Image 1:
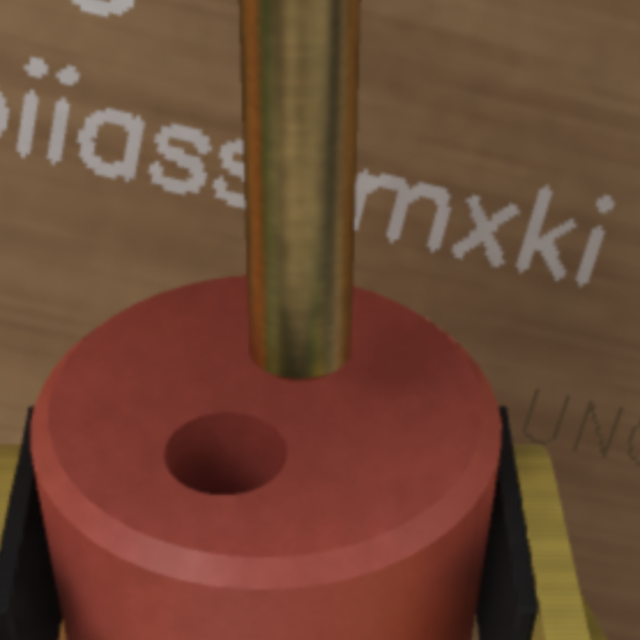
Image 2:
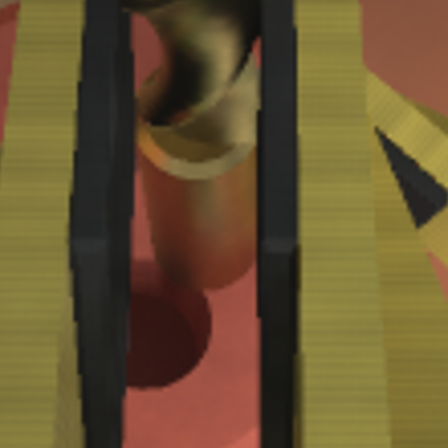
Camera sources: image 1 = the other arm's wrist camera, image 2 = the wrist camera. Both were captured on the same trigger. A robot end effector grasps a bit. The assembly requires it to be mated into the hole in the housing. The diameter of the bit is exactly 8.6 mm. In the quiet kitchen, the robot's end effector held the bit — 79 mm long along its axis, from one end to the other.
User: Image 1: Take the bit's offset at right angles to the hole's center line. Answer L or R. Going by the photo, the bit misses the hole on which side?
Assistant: R
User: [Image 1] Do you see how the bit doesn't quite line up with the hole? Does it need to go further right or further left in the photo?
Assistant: It needs to go further left.
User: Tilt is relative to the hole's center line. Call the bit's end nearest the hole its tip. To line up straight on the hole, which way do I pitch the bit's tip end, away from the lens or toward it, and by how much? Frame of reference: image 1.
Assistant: Away from the lens, 6°
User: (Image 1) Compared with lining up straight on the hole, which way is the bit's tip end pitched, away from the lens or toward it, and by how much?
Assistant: Toward the lens, 6°
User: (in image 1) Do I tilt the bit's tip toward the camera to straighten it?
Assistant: No.
